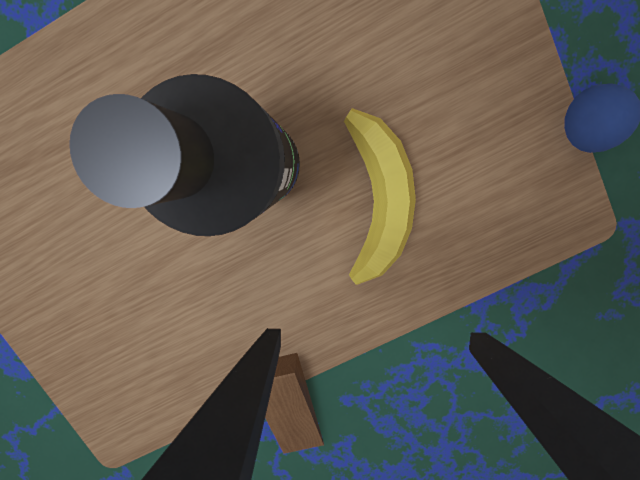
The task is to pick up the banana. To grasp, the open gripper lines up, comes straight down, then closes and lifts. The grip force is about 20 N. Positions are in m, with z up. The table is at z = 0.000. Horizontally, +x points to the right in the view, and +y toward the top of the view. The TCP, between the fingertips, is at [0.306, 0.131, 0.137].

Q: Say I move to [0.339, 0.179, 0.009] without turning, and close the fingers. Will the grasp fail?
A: No.

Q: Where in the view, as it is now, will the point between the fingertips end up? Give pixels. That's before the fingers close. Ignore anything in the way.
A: [394, 200]

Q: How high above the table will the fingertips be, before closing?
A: 0.009 m

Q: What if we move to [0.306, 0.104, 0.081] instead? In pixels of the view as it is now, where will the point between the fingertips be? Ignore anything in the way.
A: [359, 334]

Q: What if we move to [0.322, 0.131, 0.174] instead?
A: [440, 395]
